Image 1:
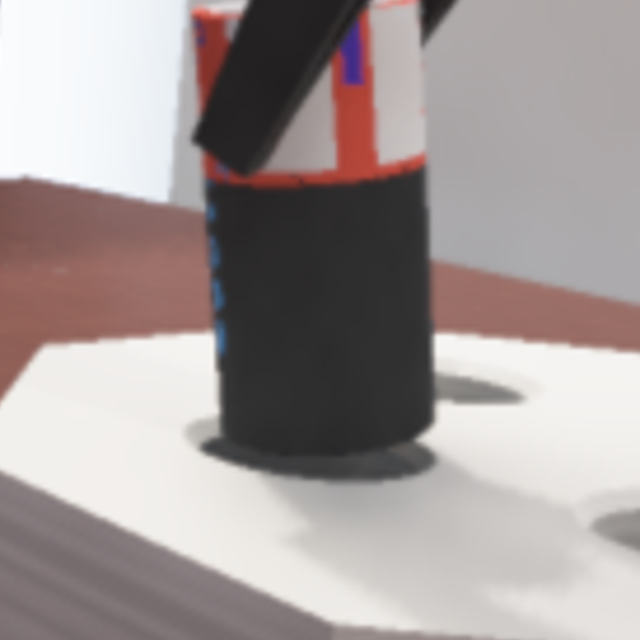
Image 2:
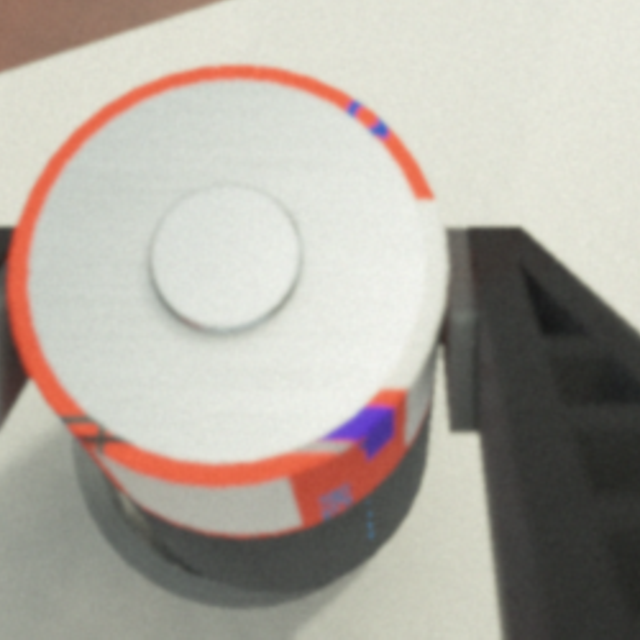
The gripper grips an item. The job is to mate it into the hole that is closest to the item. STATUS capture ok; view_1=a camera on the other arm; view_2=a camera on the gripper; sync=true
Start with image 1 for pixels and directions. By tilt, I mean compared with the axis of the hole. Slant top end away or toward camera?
away

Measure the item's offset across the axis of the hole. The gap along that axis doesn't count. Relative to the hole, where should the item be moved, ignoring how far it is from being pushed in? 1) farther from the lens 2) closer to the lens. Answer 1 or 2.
2

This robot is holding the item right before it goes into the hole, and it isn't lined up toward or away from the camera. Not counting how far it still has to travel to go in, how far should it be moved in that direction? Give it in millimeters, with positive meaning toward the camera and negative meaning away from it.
+2 mm

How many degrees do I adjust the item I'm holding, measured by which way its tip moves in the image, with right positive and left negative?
-8.8°

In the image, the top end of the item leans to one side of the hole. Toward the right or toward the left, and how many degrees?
Toward the left, 8.8°

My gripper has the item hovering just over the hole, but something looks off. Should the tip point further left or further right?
Further left.

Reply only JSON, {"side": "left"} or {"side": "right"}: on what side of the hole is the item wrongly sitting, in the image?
{"side": "right"}
